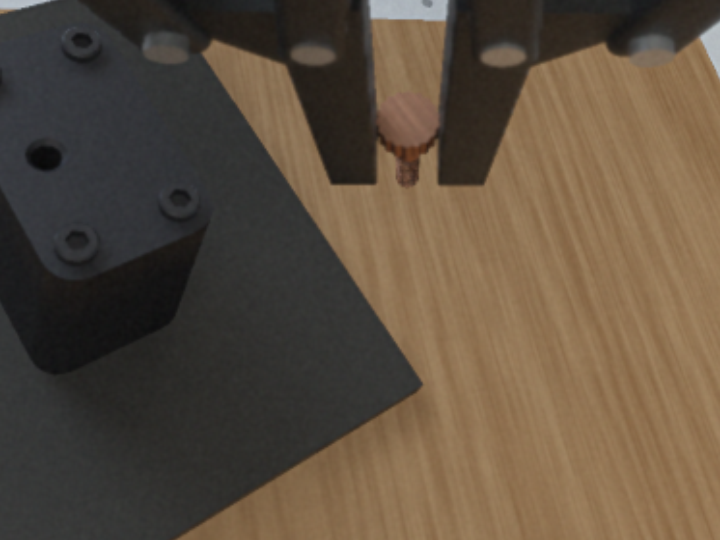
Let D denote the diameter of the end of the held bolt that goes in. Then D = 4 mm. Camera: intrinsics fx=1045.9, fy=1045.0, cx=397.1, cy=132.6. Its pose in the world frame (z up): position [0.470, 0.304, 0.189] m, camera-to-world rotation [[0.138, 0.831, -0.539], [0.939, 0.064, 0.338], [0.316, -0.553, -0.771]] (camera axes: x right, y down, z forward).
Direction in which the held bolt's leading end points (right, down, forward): [0.00, 0.46, 0.89]
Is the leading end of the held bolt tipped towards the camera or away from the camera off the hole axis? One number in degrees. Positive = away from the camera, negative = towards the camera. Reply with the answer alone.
13
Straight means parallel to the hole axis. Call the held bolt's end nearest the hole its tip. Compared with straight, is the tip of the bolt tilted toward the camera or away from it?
The tip is tilted 13° away from the camera.
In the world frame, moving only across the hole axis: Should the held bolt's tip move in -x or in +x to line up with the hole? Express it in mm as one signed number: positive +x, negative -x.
-5.5
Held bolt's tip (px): (407, 177)
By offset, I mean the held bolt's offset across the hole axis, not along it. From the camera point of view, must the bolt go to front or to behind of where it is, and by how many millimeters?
To front, 14.2 mm
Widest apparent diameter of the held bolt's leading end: 24 px
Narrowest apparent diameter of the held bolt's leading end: 22 px
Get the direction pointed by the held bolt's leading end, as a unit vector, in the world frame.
[-0.10, 0.33, -0.94]
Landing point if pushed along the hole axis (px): (393, 200)
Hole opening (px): (46, 155)
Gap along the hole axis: 7.7 mm
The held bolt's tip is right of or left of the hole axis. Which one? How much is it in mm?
55.7 mm right
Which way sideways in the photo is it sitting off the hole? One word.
right
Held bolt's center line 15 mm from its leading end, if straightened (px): (438, 127)
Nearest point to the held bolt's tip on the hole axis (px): (49, 127)
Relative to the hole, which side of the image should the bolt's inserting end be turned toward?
Left
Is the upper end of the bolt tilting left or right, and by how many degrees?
Left, 16 degrees
